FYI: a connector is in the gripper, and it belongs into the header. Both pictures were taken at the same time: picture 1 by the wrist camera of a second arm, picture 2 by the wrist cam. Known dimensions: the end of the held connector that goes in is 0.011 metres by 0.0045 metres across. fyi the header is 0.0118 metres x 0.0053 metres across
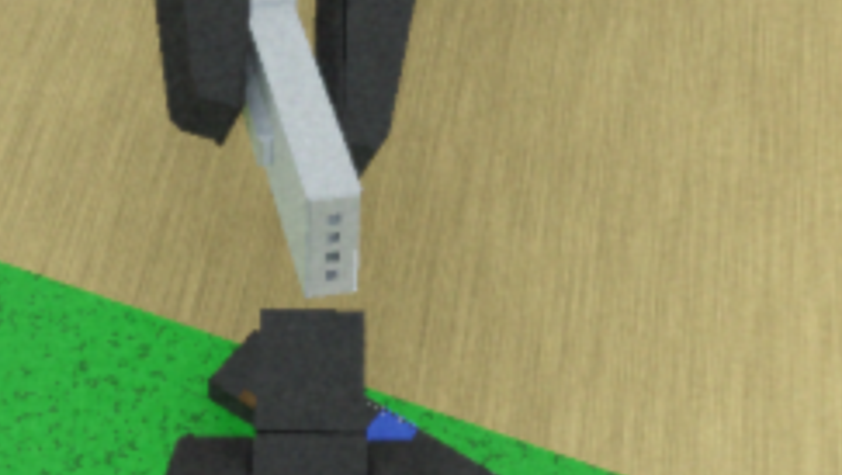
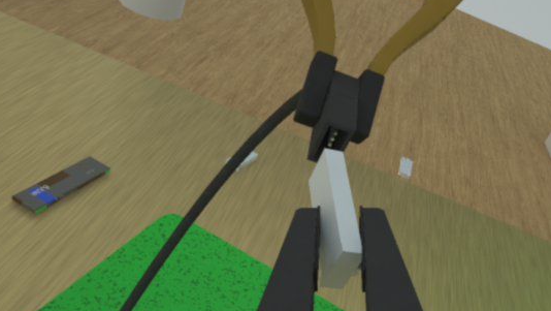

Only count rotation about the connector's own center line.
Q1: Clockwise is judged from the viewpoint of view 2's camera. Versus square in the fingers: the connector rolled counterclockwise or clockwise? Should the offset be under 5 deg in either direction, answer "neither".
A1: Clockwise
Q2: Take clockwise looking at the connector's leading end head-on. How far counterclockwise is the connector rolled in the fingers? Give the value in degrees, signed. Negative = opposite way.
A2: 22
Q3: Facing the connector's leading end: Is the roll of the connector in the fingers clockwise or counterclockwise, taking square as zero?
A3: Counterclockwise
